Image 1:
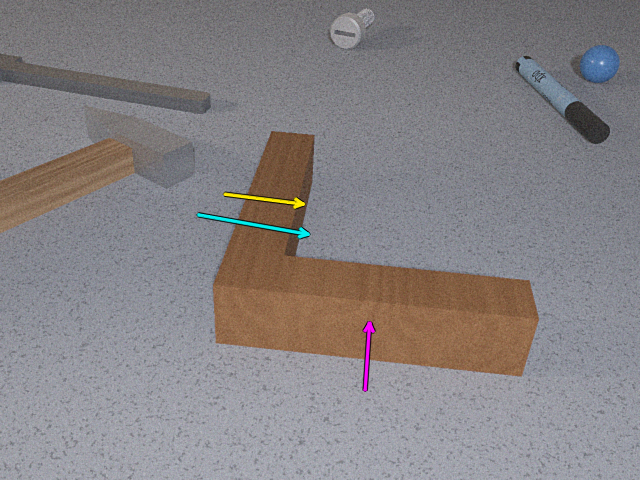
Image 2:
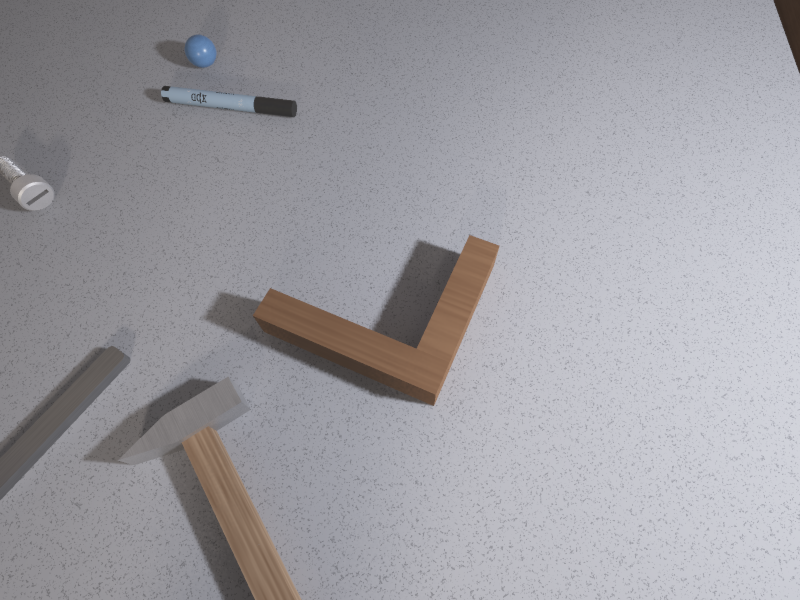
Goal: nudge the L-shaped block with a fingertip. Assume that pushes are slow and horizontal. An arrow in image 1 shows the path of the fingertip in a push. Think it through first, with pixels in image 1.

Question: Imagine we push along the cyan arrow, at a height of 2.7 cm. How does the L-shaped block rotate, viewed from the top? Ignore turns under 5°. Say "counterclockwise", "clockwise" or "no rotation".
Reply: Center of mass: [320, 258]
Path: [198, 214] to [307, 234]
Looking along the push, its line passes 0.3 cm left of the center of mass.
That leaves almost no lever to turn it.
Answer: no rotation
